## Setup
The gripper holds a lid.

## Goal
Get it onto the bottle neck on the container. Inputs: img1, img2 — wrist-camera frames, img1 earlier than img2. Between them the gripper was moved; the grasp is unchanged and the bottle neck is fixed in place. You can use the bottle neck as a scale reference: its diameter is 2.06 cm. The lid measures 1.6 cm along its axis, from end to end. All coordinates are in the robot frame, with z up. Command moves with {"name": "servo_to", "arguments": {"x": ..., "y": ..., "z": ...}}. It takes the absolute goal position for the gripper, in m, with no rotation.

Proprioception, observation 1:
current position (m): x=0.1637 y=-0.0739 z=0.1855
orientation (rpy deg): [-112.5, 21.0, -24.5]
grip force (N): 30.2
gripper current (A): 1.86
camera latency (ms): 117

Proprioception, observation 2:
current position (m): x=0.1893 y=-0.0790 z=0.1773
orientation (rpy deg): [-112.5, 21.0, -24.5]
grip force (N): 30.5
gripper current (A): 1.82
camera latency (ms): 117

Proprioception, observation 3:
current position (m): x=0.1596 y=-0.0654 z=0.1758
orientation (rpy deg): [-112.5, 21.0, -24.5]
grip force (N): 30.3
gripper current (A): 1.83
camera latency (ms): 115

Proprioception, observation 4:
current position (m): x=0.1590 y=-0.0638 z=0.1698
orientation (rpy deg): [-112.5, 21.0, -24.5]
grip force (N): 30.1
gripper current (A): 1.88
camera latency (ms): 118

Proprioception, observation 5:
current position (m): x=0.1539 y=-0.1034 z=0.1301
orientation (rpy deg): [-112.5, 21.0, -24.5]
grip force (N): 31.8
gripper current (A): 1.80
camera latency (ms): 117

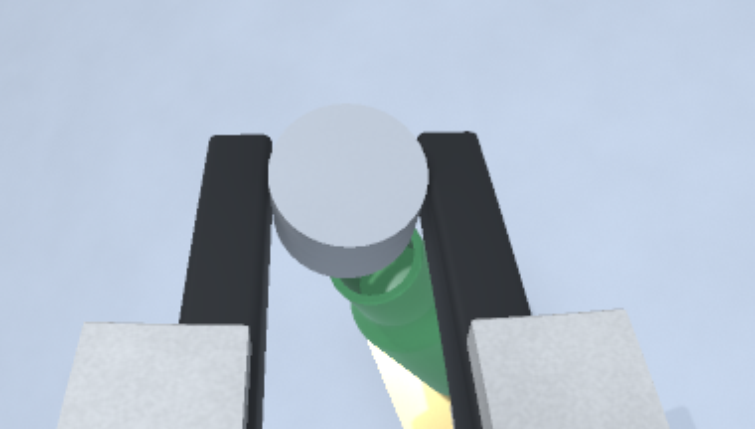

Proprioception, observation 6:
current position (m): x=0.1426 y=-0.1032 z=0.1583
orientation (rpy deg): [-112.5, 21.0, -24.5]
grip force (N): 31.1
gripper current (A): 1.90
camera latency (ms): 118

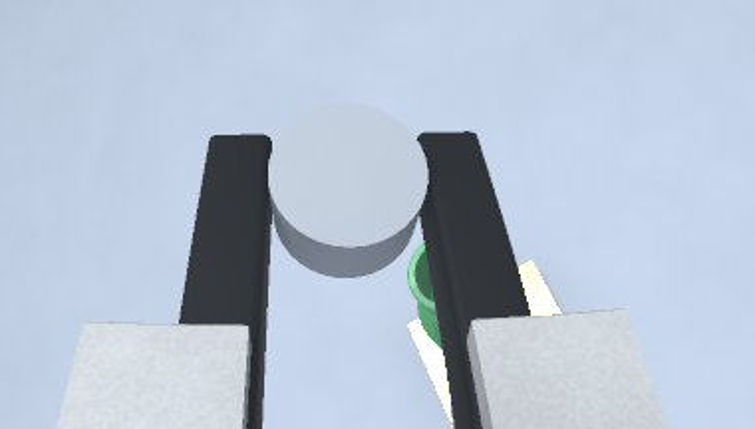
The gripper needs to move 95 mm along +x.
{"name": "servo_to", "arguments": {"x": 0.2376, "y": -0.1032, "z": 0.1583}}
